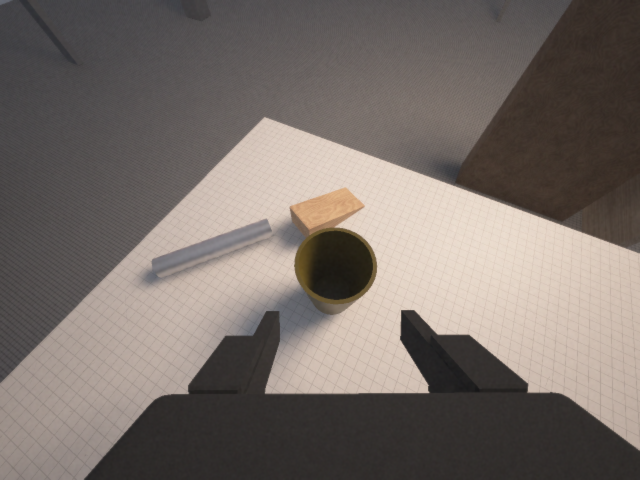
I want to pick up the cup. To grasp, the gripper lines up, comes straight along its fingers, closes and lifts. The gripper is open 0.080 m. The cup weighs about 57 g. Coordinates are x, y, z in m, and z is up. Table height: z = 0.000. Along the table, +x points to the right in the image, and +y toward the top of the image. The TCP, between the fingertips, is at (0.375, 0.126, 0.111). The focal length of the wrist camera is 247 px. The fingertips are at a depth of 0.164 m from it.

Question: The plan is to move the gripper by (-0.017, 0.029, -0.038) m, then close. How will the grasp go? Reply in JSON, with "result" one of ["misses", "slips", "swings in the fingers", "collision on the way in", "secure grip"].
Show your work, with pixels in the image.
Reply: Open fingertips: (268, 297) and (362, 297)
Their height above the table: 0.073 m
Way in: a finger hits the cup at (365, 291).
Answer: {"result": "collision on the way in"}

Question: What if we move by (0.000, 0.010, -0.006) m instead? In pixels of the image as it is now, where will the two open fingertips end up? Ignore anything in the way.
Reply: (282, 311) and (395, 310)

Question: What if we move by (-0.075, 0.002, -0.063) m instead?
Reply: (206, 335) and (296, 334)

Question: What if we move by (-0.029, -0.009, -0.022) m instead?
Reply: (243, 343) and (353, 342)

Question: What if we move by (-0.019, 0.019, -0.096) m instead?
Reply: (276, 322) and (353, 321)

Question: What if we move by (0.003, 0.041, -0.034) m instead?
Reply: (292, 282) and (384, 282)

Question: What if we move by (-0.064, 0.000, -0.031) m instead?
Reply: (203, 332) and (306, 331)

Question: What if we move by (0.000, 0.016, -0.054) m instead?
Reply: (290, 316) and (380, 315)

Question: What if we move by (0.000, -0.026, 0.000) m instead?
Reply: (276, 369) and (406, 369)
